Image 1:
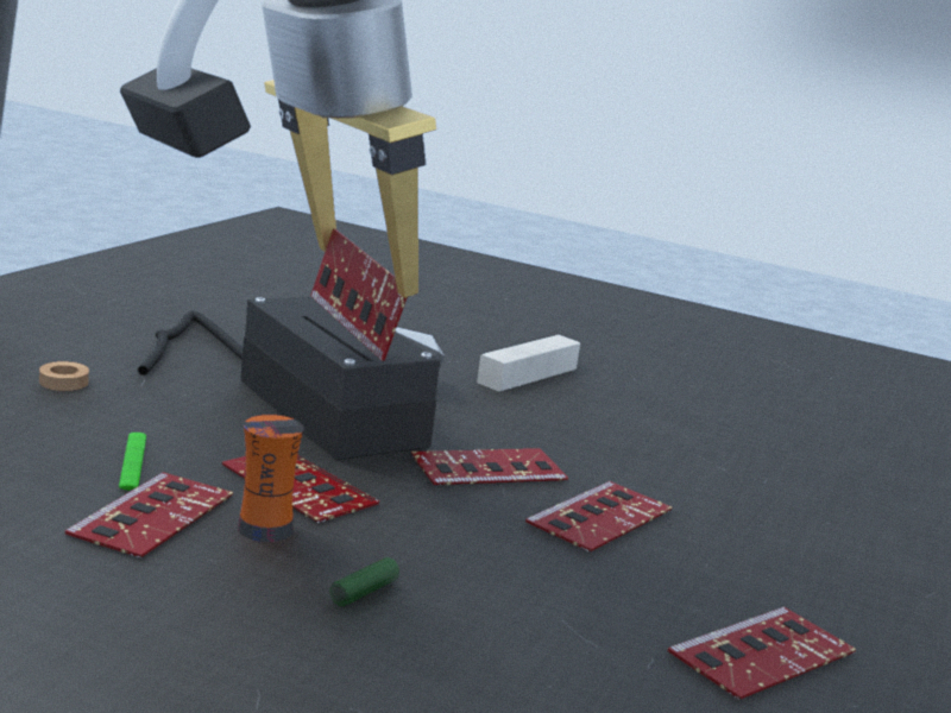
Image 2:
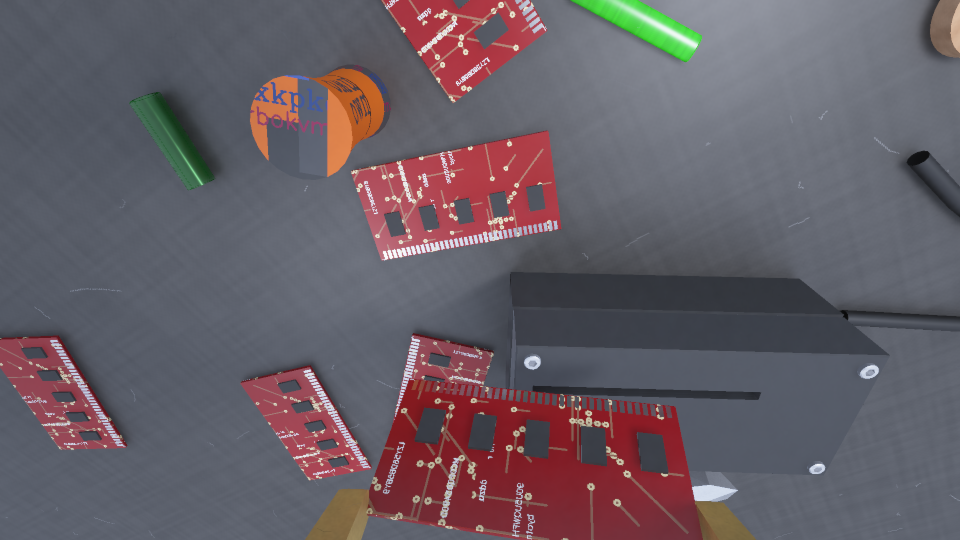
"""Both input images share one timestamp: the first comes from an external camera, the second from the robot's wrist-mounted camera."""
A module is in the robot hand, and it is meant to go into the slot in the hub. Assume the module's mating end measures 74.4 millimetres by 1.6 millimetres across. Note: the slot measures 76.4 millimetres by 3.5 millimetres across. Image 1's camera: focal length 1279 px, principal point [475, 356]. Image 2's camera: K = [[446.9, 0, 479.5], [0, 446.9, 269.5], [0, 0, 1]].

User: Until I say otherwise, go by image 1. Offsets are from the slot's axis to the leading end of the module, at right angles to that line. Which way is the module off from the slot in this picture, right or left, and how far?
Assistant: Right, 4.7 mm

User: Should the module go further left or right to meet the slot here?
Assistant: left

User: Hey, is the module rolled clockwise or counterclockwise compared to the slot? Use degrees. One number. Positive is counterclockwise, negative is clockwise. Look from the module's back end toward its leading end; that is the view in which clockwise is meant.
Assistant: 2.3

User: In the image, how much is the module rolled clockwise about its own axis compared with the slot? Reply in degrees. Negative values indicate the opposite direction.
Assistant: -2.3

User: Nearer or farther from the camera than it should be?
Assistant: nearer

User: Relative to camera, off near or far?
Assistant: Near

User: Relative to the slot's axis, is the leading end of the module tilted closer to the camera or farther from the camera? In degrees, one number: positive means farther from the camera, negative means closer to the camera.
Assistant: 1.5

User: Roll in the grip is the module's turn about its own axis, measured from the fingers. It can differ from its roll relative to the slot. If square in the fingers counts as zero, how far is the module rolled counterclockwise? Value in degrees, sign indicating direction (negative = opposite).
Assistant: 3.0
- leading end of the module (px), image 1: [346, 327]
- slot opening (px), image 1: [335, 337]
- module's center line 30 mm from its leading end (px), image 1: [364, 272]
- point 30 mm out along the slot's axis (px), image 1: [341, 284]
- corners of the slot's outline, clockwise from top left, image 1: [301, 316], [306, 316], [373, 360], [367, 361]
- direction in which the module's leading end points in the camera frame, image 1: [-0.34, 0.89, 0.31]
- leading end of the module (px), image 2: [536, 393]
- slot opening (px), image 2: [645, 392]
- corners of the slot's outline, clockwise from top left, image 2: [532, 385], [761, 392], [758, 400], [532, 393]
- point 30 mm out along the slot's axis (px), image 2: [677, 469]
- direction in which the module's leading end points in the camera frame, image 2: [0.16, -0.61, 0.78]
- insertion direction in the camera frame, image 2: [0.03, -0.47, 0.88]
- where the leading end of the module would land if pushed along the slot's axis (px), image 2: [531, 348]
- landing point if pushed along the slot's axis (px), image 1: [342, 364]

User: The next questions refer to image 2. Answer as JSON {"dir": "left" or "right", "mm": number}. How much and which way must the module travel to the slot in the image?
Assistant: {"dir": "right", "mm": 32.1}

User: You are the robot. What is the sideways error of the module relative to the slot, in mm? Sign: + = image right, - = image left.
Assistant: -32.1 mm
